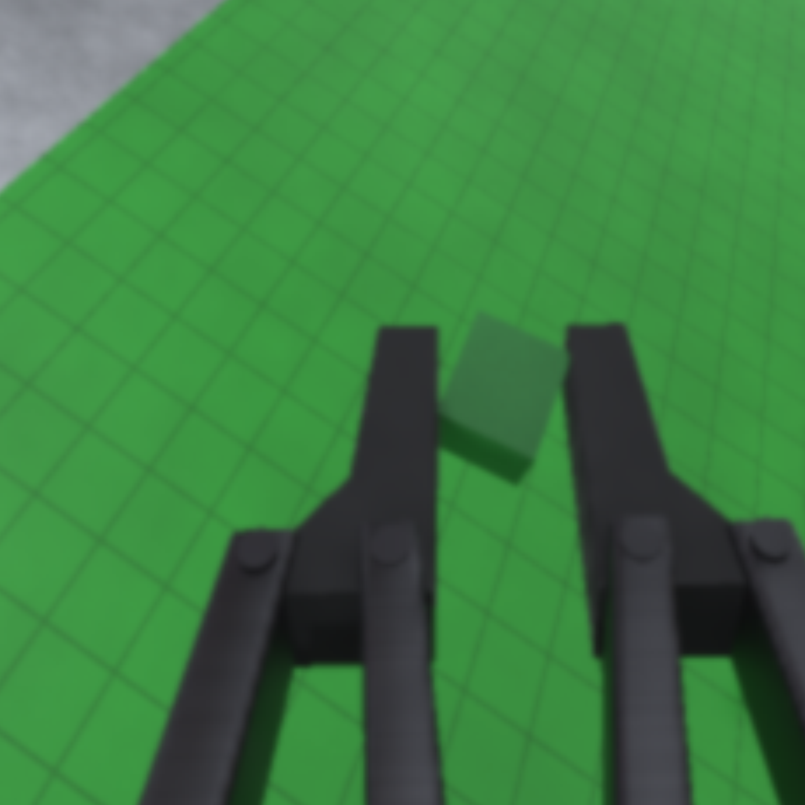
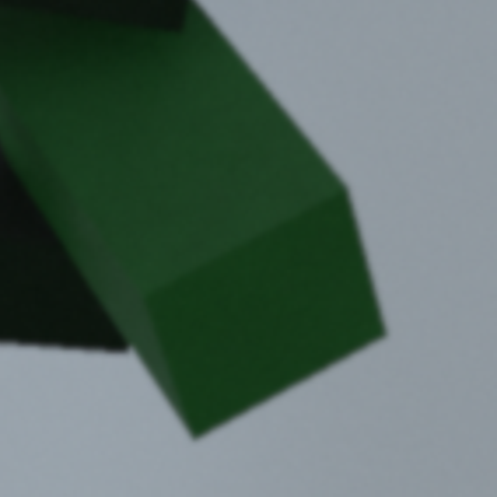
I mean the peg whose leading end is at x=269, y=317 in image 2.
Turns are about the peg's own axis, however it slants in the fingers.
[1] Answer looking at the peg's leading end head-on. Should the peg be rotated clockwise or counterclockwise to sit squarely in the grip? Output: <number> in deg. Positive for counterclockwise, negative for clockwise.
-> -24.0
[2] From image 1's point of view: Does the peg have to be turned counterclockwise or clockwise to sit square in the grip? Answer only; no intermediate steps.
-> counterclockwise
